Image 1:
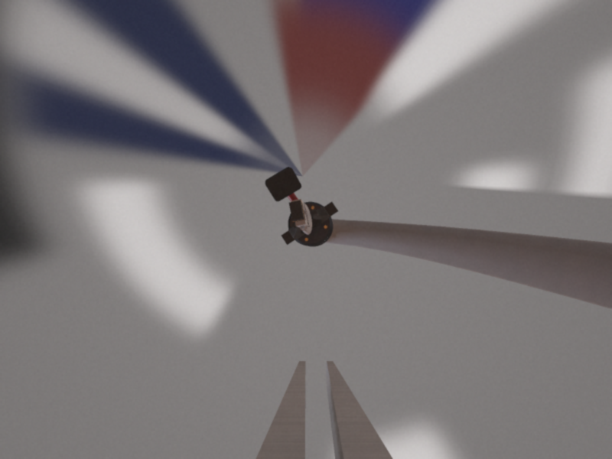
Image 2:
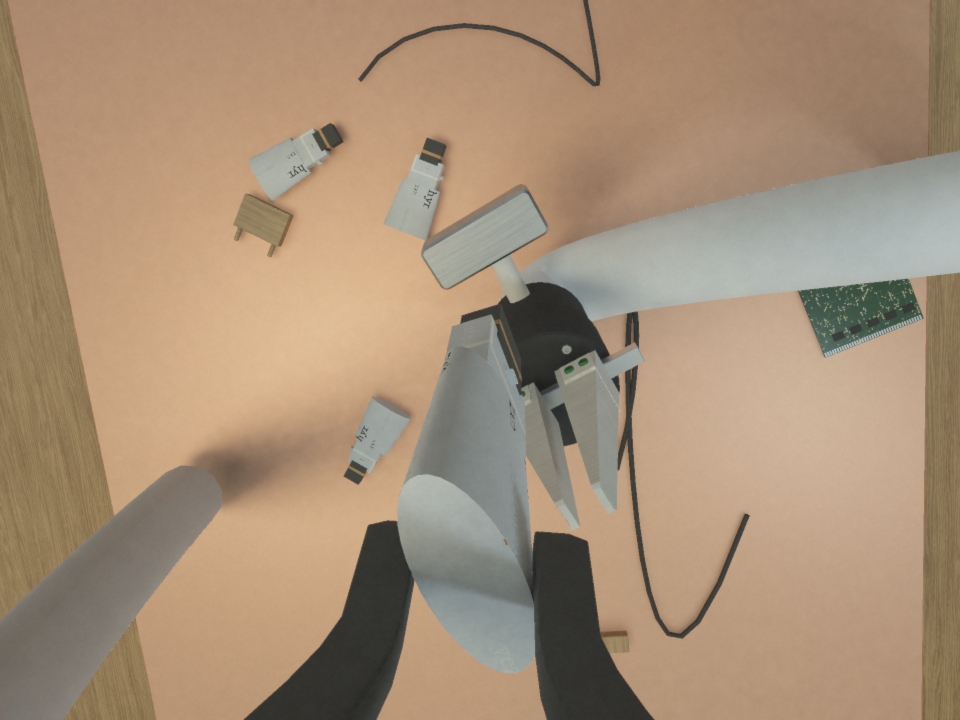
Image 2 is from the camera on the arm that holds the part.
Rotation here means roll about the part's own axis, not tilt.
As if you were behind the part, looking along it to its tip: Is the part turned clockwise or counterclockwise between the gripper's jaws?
Counterclockwise
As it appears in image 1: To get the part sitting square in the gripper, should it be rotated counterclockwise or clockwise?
Counterclockwise
